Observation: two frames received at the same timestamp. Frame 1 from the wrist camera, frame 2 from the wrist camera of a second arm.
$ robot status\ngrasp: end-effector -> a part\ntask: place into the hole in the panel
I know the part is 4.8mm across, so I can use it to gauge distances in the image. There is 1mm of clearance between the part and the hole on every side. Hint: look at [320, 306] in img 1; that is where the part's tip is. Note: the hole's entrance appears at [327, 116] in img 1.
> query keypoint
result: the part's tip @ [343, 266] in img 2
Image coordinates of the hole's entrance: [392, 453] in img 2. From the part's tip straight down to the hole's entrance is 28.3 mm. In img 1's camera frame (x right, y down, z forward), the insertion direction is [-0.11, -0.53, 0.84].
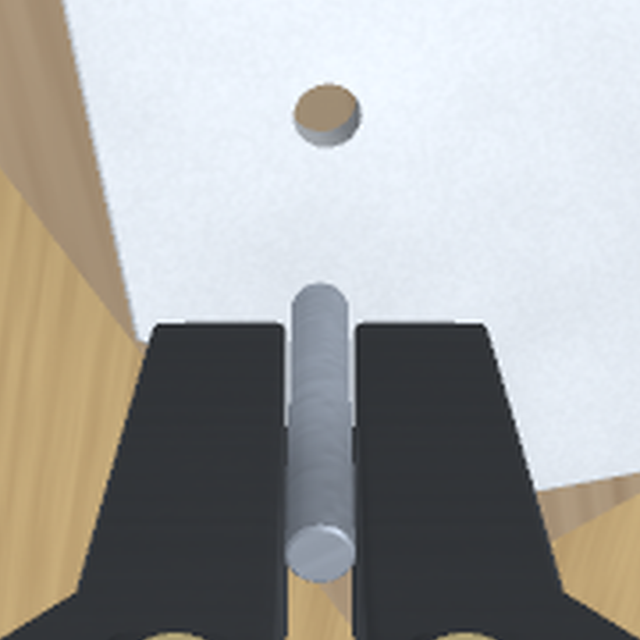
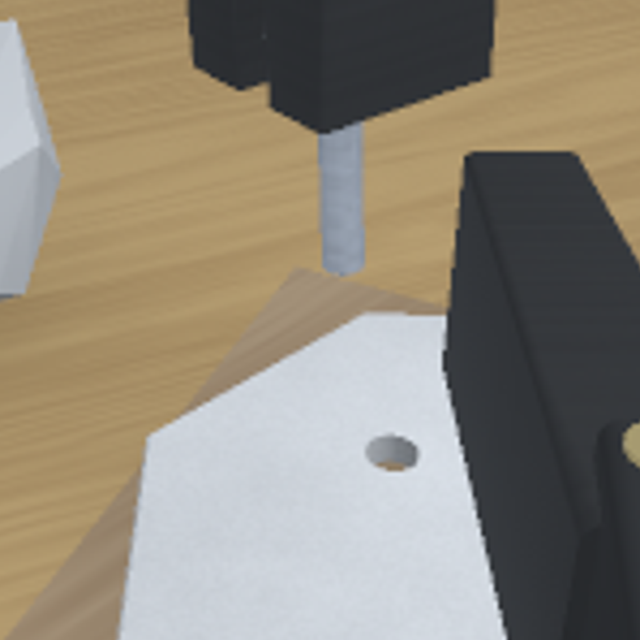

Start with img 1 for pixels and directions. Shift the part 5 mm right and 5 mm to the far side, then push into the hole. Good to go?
Not yet. That move goes the wrong way. Swing the part's tail end 6° right, pivoting on its tip. Shift the part 5 mm right and 5 mm to the near side. Then slide it straight in.
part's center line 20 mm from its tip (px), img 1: [320, 427]
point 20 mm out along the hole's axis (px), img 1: [352, 198]
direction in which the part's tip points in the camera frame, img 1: [0.00, -0.53, 0.85]
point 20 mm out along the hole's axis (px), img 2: [403, 323]
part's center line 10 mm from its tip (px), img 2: [341, 187]
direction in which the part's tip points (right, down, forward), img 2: [0.07, 0.87, 0.49]
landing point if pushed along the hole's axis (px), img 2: [333, 454]
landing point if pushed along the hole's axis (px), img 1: [289, 177]
